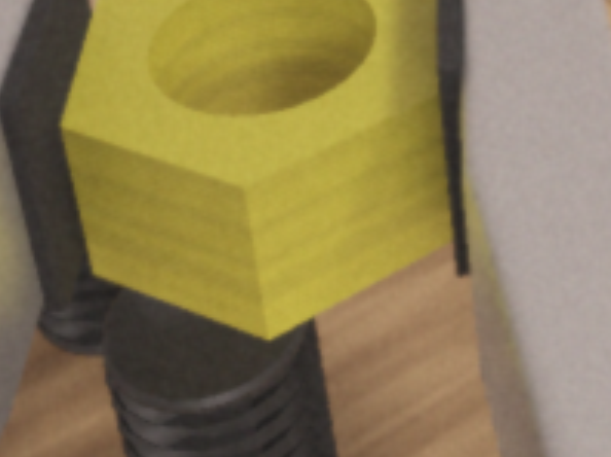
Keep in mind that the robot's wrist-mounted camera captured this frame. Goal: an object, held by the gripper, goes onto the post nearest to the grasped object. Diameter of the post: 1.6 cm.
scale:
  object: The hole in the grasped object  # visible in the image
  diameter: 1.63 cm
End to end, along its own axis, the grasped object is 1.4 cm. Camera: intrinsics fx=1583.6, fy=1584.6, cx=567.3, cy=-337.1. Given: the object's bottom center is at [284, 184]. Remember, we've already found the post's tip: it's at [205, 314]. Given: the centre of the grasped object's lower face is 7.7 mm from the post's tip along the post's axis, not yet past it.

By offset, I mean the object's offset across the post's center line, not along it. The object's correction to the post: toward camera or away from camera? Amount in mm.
Toward camera, 3.2 mm.

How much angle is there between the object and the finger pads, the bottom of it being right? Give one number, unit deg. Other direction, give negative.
0

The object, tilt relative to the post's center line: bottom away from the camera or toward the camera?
toward

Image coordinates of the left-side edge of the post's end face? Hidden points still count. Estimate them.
[106, 342]

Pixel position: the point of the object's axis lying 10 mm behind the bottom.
[268, 78]

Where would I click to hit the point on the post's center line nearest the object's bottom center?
[190, 242]

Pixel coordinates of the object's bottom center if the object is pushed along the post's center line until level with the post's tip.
[296, 255]

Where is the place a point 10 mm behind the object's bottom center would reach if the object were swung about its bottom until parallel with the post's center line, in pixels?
[268, 84]
